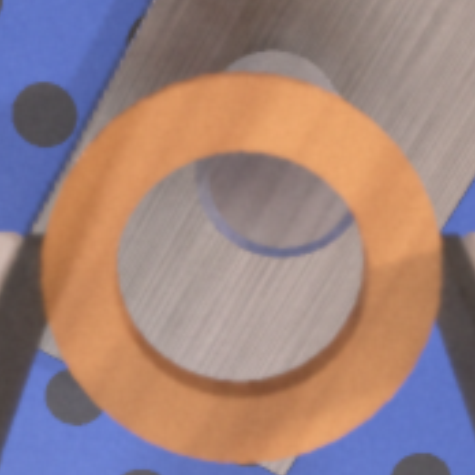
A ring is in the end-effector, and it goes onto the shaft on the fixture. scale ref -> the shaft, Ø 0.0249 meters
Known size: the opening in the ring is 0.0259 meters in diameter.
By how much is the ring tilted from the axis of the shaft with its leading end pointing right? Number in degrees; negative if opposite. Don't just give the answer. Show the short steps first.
Leading end at (240, 264)
10 mm back along its center line: (243, 290)
If it were straight, that would be at (240, 292)
The difference has a component of 2.9 px right
At about 10.29 px/mm, that's 2.9 / 10.29 = 0.3 mm
Its tail end leans asin(0.3 / 10) = 2° that way, so its leading end points left
Final answer: -2
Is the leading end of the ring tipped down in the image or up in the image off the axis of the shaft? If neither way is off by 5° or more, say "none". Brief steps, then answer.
Leading end at (240, 264)
10 mm back along its center line: (243, 290)
If it were straight, that would be at (240, 292)
The difference has a component of 2.3 px up in the image
At about 9.84 px/mm, that's 2.3 / 9.84 = 0.2 mm
Its tail end leans asin(0.2 / 10) = 1° that way, so its leading end points down in the image
Final answer: none
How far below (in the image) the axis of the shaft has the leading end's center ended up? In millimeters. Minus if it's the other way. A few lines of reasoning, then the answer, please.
Leading end at (240, 264), shaft at (283, 176)
Gap along the axis ≈ 43.4 mm
Pushed straight on, it lands at (238, 180)
Its miss has a component of 5.1 px down in the image
Scale that way ≈ 7.02 px/mm
Offset = 5.1 / 7.02 = 0.7 mm
Final answer: 0.7
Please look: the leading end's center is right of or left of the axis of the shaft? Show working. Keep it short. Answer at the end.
Leading end at (240, 264), shaft at (283, 176)
Gap along the axis ≈ 43.4 mm
Pushed straight on, it lands at (238, 180)
Its miss has a component of 45.3 px left
Scale that way ≈ 7.15 px/mm
Offset = 45.3 / 7.15 = 6.3 mm
Final answer: left
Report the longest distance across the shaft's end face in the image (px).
149
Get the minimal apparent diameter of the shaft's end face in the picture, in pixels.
145
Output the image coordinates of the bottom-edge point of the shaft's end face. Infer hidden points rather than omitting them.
(282, 247)
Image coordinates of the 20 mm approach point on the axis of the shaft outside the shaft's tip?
(290, 208)
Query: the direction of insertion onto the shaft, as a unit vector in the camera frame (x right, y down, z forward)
[0.03, -0.27, 0.96]
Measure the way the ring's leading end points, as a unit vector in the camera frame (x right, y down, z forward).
[0.00, -0.25, 0.97]
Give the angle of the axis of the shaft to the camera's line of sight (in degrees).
12
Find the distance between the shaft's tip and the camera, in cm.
16.9 cm
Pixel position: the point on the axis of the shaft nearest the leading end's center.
(300, 258)
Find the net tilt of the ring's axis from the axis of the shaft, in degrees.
2
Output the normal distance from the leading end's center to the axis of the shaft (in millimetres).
6.4
